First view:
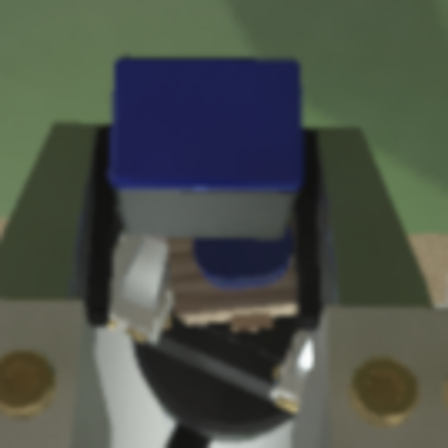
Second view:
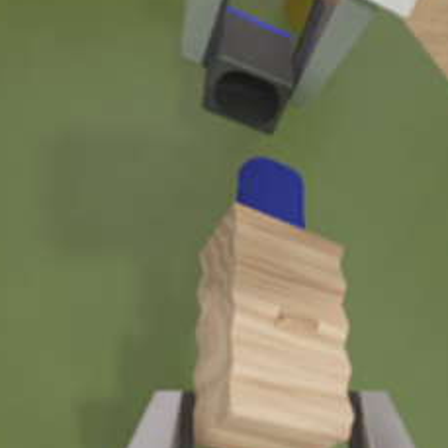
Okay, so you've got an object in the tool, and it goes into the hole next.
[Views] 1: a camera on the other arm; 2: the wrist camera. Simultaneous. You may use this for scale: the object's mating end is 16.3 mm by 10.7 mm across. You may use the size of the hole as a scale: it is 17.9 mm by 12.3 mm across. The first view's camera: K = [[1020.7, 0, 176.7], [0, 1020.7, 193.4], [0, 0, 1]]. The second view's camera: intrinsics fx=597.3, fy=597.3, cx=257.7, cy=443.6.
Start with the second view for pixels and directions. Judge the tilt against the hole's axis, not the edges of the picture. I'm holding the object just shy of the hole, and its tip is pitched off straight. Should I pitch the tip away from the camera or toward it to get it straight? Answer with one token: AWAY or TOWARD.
AWAY
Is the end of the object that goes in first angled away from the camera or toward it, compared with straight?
toward
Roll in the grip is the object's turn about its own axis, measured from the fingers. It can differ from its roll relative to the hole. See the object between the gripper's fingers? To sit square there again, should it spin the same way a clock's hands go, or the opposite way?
It should spin the opposite way to a clock's hands, by 30°.
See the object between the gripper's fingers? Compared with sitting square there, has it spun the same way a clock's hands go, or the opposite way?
It has spun the same way as a clock's hands, by 30°.
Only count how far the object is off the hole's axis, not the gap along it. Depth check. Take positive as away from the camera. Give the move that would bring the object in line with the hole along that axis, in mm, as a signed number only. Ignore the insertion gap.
-0.7
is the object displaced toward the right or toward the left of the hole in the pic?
toward the right
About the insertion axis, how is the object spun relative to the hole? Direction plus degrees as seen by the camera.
CW 6°
